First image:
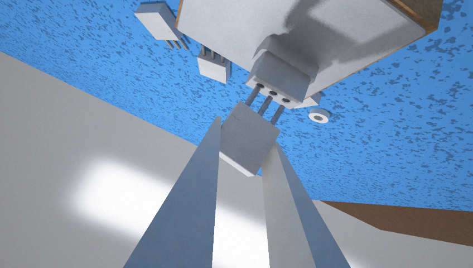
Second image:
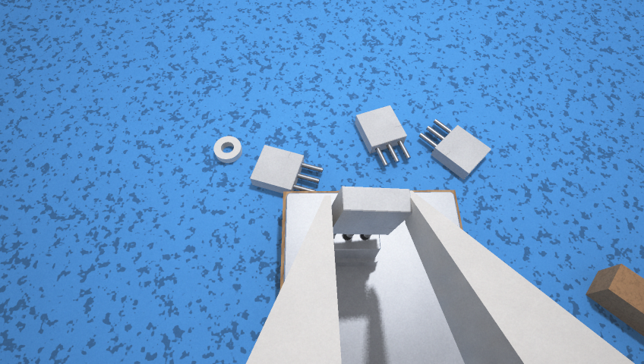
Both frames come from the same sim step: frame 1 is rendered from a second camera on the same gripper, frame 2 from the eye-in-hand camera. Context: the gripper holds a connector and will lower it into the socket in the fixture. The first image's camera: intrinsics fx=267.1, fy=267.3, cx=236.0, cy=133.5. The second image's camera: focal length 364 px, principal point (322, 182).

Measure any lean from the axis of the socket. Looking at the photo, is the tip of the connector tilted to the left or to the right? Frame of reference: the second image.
To the left.
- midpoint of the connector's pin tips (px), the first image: (270, 97)
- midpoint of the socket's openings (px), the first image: (273, 93)
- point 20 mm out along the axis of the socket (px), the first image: (259, 127)
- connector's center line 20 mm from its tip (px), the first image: (251, 127)
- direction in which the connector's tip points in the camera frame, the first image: [0.51, -0.79, 0.34]
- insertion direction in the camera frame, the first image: [0.38, -0.88, 0.30]
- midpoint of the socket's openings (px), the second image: (347, 235)
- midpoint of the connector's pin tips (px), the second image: (349, 234)
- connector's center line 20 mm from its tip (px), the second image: (362, 218)
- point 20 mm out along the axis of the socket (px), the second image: (351, 220)
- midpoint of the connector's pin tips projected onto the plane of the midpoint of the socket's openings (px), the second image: (349, 236)
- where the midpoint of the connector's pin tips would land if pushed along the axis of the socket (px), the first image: (272, 92)

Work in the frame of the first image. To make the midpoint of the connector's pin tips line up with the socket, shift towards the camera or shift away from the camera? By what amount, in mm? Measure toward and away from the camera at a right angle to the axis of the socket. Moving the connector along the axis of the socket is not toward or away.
1 mm away
